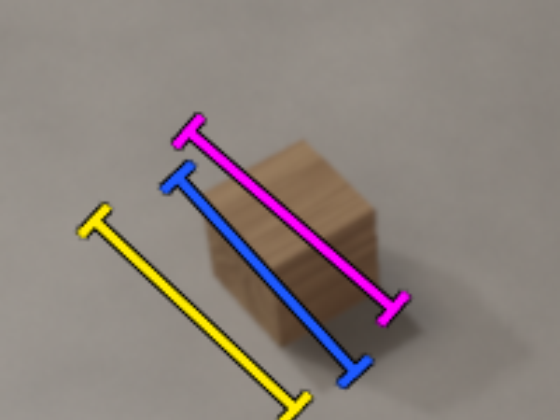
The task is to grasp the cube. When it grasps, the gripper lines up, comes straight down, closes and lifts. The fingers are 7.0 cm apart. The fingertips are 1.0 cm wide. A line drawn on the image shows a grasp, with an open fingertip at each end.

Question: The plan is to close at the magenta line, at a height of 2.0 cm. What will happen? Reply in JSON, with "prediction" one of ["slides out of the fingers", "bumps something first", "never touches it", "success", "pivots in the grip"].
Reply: {"prediction": "success"}
